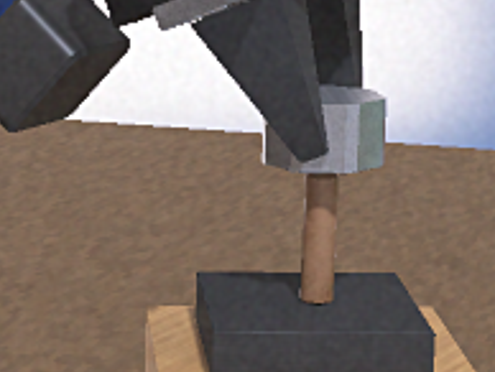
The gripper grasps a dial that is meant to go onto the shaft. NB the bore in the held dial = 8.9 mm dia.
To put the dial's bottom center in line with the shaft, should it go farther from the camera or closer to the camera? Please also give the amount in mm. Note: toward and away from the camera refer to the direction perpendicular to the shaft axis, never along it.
Can't tell exactly from this view: somewhere between 3.0 mm closer and 12.0 mm farther. I'd look again from closer, or from another side.
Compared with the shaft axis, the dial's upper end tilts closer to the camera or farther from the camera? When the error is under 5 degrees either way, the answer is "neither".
neither
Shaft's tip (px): [322, 172]
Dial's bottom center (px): [322, 162]
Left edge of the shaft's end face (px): [308, 172]
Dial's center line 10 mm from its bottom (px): [323, 124]
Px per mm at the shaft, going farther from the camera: 0.8
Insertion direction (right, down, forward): [-0.01, 0.96, 0.28]
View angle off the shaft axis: 79 degrees
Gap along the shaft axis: 2.6 mm
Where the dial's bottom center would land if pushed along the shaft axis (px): [322, 172]
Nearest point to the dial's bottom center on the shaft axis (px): [322, 162]
